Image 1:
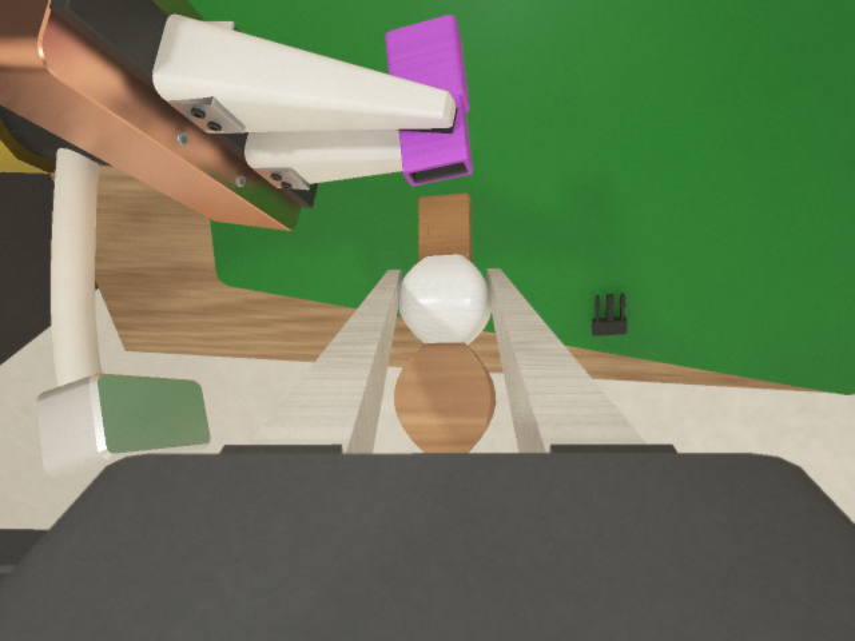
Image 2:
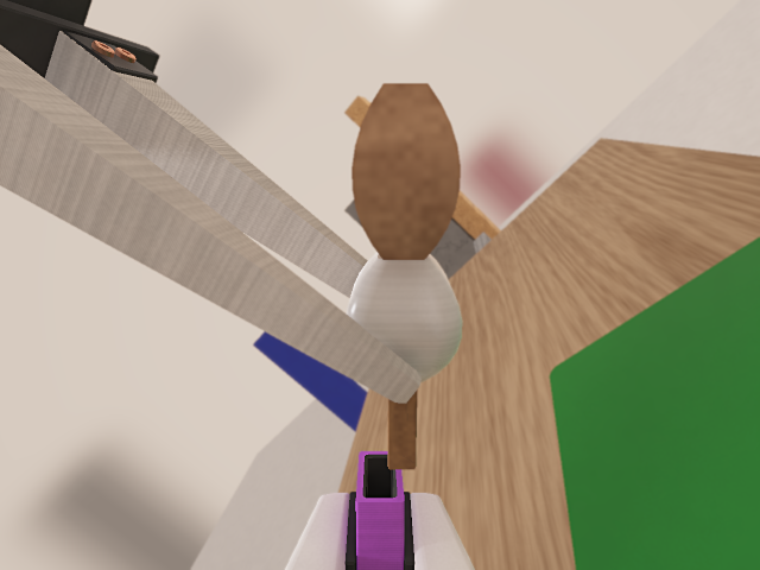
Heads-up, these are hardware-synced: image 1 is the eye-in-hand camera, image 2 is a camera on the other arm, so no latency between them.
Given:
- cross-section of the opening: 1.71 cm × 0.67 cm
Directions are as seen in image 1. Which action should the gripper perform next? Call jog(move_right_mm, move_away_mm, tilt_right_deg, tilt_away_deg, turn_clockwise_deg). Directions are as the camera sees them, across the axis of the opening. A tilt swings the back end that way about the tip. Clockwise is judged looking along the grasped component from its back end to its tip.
jog(-1.2, -5.2, 6, -1, -2)

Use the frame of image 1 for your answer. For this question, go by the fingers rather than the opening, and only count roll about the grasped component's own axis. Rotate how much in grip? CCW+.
-10.4°

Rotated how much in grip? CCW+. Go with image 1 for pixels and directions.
+10.4°
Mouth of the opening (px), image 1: [438, 173]
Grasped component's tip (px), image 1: [445, 198]
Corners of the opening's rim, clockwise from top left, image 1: [410, 174], [462, 163], [466, 172], [416, 182]
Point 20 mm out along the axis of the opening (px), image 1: [444, 231]
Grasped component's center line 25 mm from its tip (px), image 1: [445, 271]
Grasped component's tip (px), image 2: [401, 448]
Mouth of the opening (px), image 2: [379, 474]
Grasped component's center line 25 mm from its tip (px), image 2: [402, 355]
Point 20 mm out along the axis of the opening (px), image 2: [379, 398]
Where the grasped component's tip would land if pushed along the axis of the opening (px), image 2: [401, 473]
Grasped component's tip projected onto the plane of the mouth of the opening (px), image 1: [442, 179]

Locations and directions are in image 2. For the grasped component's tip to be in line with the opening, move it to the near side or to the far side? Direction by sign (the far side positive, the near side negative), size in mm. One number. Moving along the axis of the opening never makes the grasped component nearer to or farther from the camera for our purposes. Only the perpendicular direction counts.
-0.4
